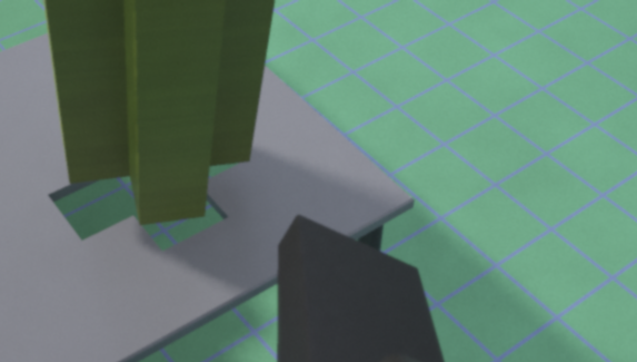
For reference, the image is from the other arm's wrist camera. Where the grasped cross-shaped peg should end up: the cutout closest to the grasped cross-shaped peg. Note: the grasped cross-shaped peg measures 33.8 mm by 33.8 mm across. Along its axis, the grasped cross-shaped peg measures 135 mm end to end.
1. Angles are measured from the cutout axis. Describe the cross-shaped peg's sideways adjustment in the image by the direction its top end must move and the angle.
Left, 6°
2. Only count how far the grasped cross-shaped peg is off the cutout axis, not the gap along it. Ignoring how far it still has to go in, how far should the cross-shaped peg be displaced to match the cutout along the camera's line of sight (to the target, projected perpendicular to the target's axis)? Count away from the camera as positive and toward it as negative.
+1.4 mm
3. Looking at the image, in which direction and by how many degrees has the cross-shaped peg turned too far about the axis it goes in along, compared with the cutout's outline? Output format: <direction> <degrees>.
clockwise 21
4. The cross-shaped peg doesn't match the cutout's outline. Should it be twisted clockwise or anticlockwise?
anticlockwise
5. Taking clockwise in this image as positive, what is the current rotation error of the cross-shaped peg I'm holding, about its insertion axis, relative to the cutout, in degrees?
+21°
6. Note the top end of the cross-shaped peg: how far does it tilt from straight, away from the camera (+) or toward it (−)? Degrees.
-10°
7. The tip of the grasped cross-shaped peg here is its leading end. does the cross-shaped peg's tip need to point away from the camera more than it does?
no
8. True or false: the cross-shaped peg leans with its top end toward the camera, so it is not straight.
True
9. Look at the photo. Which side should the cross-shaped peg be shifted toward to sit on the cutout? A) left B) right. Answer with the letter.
A
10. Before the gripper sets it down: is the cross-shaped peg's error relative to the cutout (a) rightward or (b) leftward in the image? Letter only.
a
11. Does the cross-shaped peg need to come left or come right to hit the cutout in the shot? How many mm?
Left, 2.5 mm
